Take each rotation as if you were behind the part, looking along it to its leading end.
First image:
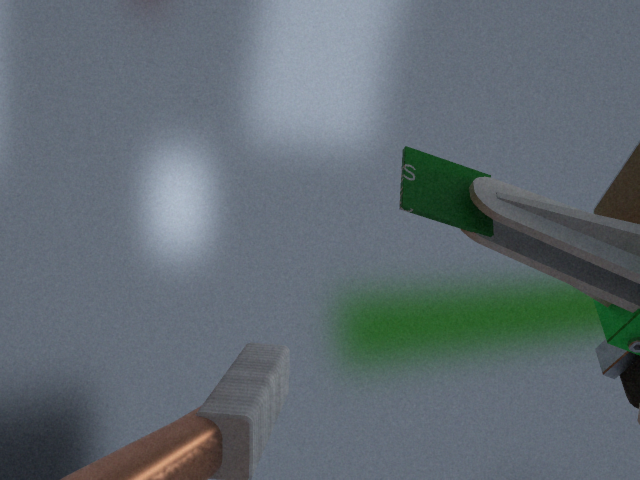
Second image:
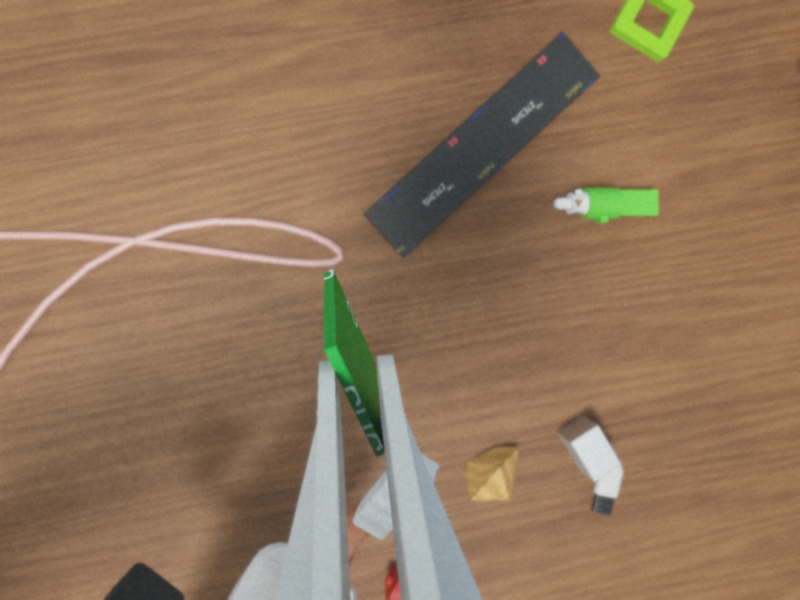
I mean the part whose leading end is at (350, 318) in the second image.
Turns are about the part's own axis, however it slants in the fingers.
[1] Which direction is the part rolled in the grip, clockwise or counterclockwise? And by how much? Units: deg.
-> 17 deg counterclockwise
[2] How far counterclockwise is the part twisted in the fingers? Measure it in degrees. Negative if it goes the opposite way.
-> 17
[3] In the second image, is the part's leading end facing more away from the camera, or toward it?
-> Away
